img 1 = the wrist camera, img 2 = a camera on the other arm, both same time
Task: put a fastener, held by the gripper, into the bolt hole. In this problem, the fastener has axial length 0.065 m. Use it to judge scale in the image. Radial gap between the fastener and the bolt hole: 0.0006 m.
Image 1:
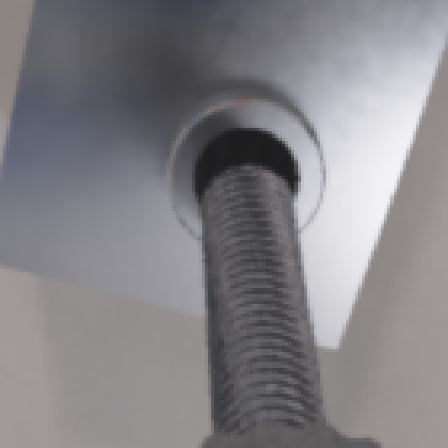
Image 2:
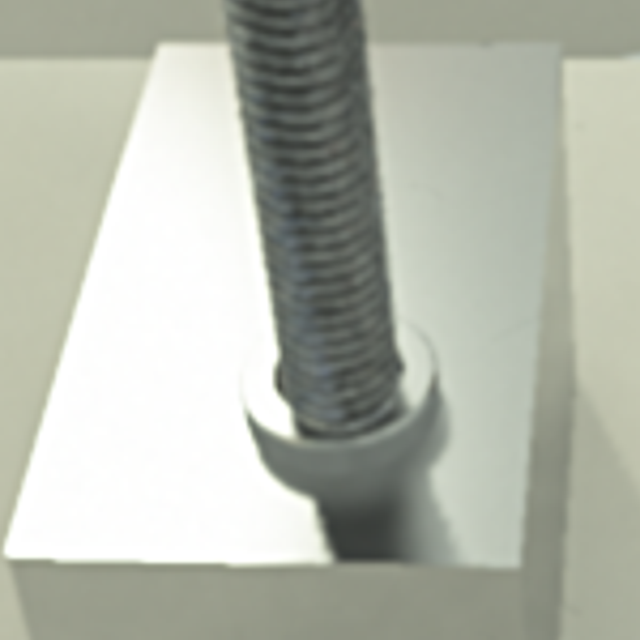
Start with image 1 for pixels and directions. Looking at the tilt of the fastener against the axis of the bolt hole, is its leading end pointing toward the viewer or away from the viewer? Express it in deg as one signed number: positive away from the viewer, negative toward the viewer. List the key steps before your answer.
Leading end at (247, 206)
30 mm back along its center line: (263, 366)
If it were straight, that would be at (266, 331)
The difference has a component of 34.8 px away from the viewer
At about 10.19 px/mm, that's 34.8 / 10.19 = 3.4 mm
Its back end leans asin(3.4 / 30) = 7° that way, so its leading end points toward the viewer
Answer: -7

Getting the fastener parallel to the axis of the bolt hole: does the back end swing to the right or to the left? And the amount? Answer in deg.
1° right

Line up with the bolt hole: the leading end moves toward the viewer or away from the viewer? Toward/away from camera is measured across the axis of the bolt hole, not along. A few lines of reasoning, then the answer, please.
Image 1: leading end at (247, 206), bolt hole at (246, 180)
Image 2: leading end at (341, 387), bolt hole at (337, 371)
Let g be the gap along the axis, d the offset away from image 1's camera, and s the offset to the right in image 1
s ≈ -0.4 mm
In image 1 it looks 2.6 mm out along the axis: 0.34 g + 0.94 d = 2.6
In image 2 it looks -1.3 mm out along the axis: 0.72 g - 0.68 d + 0.15 s = -1.3
Solving: g = 0.7 mm, d = 2.5 mm
Answer: toward
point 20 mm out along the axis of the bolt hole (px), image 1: (258, 256)
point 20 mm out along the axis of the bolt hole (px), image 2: (313, 187)
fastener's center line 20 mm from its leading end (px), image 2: (320, 222)
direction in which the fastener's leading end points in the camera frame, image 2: [0.05, 0.71, 0.70]
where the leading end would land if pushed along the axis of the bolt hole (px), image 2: (342, 393)
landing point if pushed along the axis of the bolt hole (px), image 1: (246, 204)
